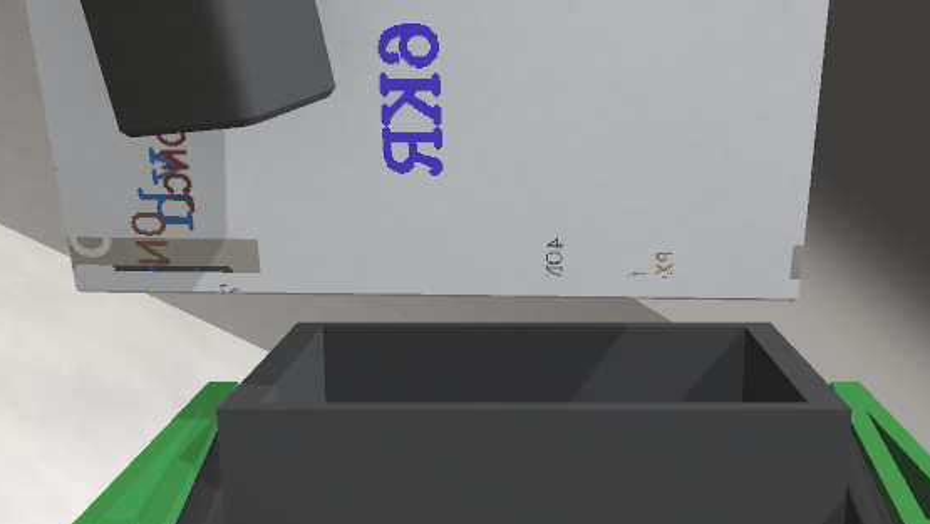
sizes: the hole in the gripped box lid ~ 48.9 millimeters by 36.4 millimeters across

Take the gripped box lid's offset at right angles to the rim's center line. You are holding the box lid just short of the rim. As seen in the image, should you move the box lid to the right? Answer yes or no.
Yes

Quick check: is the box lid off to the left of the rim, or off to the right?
It's off to the left.

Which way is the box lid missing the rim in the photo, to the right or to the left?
It's missing it to the left.

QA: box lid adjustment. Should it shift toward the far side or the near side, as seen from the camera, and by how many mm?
Near side, 4.8 mm

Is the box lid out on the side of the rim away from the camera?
Yes

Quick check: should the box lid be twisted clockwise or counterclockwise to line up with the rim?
counterclockwise

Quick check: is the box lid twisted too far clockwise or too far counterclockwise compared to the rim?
clockwise

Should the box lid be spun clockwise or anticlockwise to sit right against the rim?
anticlockwise

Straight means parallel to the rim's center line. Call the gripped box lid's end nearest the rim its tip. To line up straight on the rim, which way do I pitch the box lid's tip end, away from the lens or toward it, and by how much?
Toward the lens, 13.2°
